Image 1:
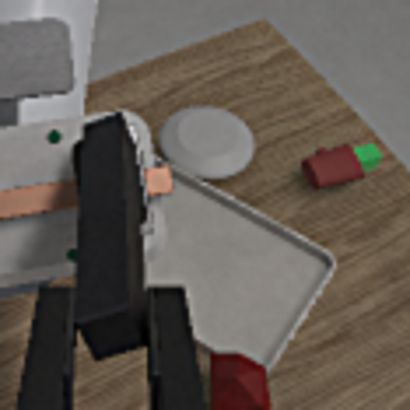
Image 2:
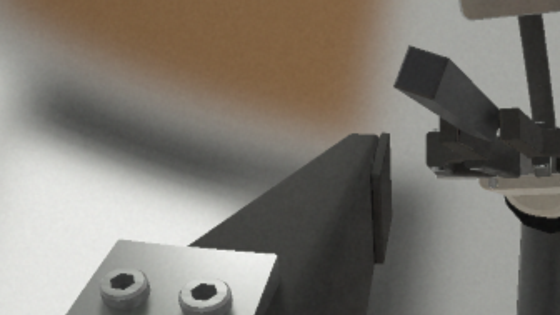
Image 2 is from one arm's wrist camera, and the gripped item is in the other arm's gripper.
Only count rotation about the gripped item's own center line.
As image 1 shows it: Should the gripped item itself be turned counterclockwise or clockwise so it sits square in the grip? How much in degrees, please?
clockwise, 21.6°
